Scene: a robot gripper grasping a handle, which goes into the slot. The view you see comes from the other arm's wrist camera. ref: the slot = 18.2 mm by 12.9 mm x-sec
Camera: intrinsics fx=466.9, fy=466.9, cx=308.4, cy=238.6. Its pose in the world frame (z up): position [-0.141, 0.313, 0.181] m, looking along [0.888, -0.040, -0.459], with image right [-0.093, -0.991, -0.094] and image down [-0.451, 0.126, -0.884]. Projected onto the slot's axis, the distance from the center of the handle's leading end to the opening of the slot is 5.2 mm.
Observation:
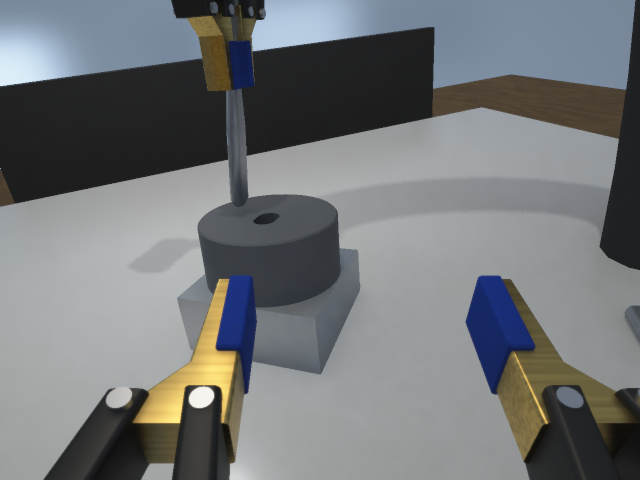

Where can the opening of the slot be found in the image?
x=266, y=218
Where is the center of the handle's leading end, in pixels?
x=239, y=204
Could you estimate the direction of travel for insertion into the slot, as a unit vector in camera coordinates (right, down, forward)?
[0.07, 0.91, 0.40]
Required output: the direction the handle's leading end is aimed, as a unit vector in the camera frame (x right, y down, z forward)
[-0.01, 0.90, 0.43]
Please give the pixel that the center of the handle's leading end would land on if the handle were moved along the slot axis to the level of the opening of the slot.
x=241, y=212
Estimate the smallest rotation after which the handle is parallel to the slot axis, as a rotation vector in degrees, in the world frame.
[-5, 2, 0]
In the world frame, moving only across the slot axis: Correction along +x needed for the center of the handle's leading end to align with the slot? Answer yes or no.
no
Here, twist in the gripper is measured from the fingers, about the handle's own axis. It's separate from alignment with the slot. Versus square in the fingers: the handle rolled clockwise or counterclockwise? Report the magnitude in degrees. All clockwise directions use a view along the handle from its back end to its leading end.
clockwise, 1.8 degrees
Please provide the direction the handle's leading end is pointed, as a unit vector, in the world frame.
[-0.03, 0.11, -0.99]
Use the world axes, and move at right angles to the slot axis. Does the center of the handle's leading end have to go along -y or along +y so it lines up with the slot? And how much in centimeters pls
-y, 1.52 cm
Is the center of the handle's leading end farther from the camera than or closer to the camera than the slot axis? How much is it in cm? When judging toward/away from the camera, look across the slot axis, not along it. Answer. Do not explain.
farther, 1.50 cm
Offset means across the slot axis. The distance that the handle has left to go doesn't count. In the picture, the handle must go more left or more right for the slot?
More right
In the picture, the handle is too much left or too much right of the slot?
Too much left
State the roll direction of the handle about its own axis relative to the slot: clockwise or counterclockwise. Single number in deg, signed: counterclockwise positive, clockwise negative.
-1.9
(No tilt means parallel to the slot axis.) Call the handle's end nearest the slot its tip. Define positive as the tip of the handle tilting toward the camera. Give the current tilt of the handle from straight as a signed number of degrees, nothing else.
-2.6
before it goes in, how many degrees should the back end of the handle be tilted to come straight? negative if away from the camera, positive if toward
-2.6°
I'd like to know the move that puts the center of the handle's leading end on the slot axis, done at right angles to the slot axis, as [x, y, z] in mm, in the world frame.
[-14.0, -15.2, 0.4]
